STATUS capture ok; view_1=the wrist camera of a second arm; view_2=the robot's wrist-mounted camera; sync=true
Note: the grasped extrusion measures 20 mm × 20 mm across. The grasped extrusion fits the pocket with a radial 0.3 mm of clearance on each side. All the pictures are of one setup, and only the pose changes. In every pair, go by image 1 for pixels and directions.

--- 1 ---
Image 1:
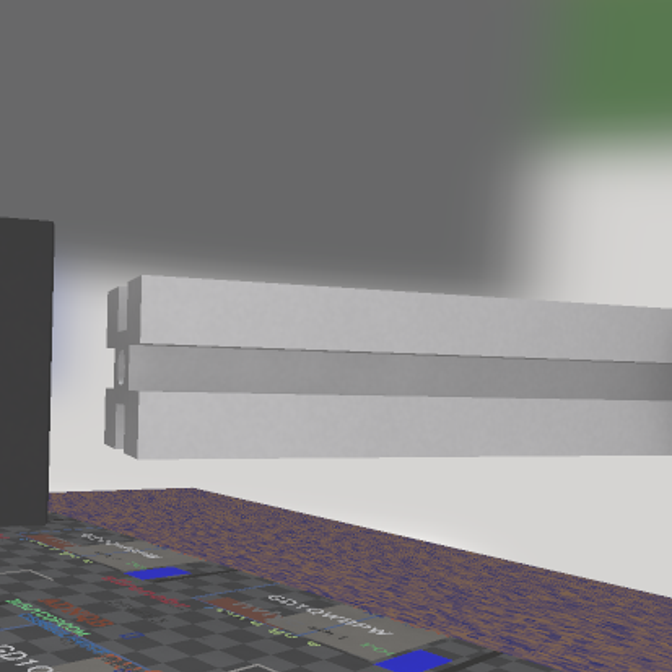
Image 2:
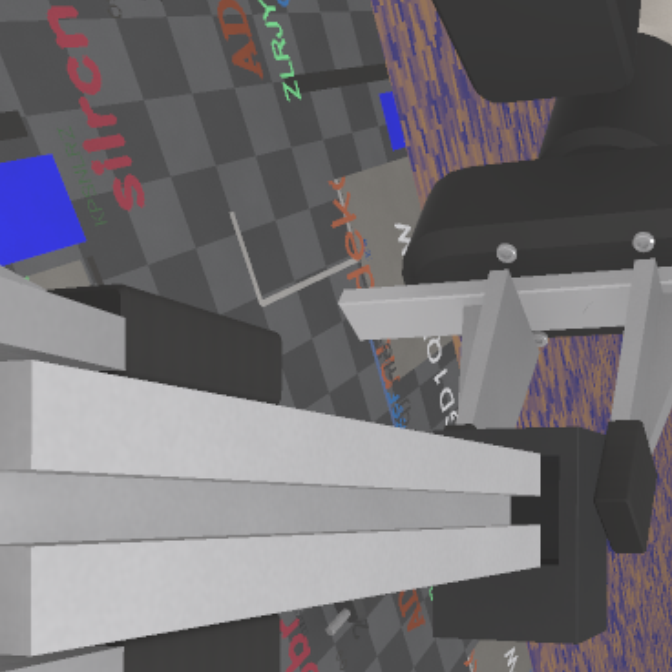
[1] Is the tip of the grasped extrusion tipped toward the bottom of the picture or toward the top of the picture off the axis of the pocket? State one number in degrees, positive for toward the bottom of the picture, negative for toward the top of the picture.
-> 0
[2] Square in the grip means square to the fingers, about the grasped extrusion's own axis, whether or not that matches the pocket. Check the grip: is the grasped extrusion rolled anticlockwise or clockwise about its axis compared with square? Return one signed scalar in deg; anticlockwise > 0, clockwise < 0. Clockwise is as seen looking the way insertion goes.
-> 0
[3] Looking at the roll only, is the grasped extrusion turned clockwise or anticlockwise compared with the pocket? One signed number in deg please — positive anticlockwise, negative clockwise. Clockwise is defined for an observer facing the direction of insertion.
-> 0
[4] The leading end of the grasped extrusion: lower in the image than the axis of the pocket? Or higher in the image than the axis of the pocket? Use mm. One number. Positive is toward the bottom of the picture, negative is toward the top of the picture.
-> 0.0
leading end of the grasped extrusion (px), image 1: (121, 367)

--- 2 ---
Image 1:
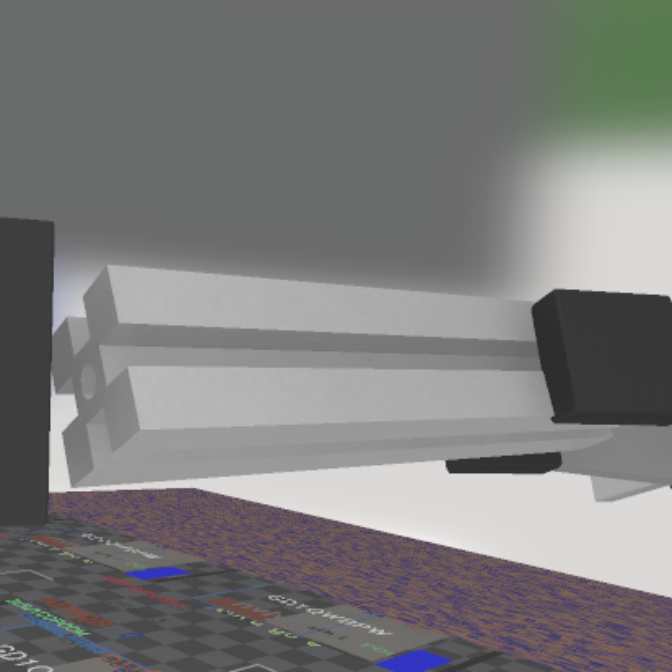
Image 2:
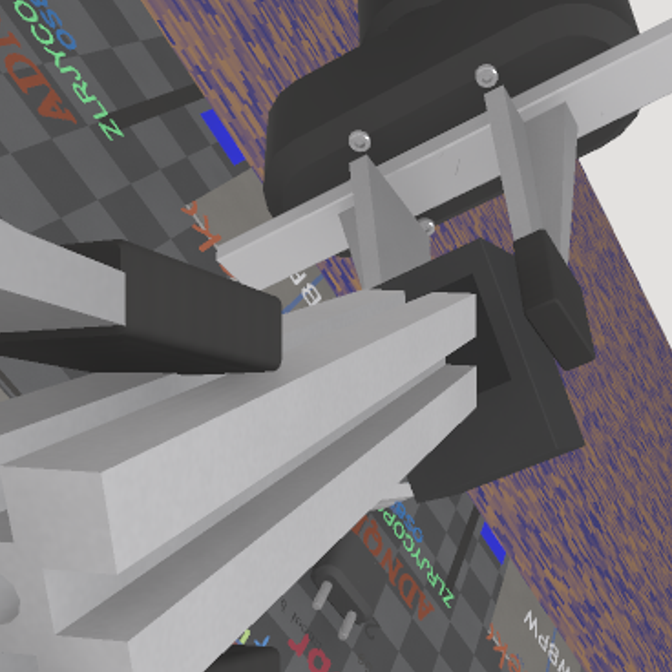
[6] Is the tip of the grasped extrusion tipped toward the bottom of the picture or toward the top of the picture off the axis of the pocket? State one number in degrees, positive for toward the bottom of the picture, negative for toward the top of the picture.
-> 1
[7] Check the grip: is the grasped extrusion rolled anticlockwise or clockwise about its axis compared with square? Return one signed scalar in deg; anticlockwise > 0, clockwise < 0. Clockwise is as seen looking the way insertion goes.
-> -4
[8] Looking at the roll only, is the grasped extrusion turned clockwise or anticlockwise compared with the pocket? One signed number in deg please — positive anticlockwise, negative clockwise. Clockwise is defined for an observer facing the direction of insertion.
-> -25
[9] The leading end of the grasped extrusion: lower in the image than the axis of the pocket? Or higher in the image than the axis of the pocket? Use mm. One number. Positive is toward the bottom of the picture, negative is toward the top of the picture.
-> 1.7
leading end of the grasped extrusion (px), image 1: (88, 381)

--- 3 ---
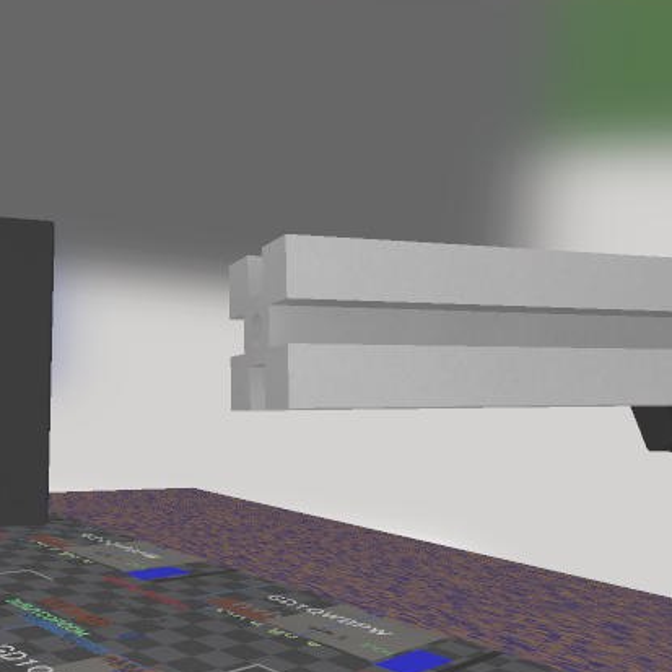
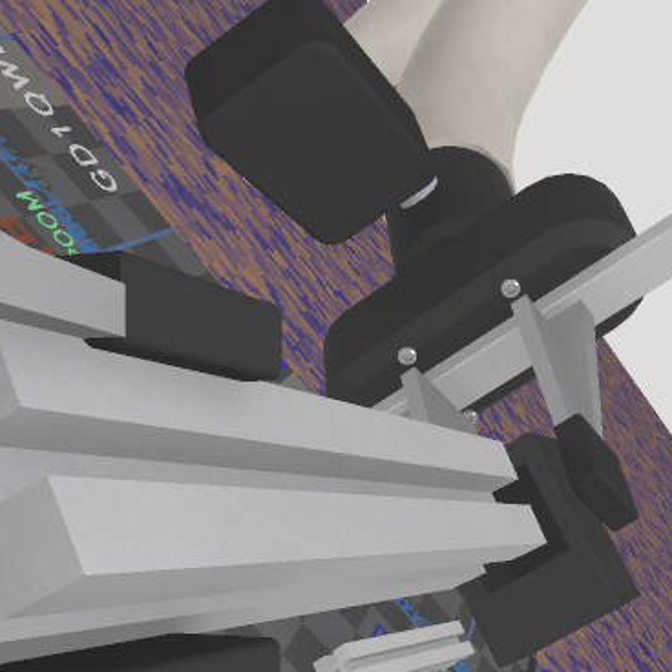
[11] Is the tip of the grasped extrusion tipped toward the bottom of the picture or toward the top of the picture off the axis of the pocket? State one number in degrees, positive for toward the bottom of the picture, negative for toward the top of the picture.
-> 1
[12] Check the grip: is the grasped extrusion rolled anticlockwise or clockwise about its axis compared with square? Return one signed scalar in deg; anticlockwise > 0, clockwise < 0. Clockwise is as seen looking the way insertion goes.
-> 26
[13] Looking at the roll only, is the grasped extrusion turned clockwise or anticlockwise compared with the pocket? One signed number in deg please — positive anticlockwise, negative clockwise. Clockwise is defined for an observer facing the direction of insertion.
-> -4
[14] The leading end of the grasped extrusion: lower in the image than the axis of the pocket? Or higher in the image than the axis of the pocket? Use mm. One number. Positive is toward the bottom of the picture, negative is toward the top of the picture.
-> -5.2
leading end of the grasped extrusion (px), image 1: (256, 330)
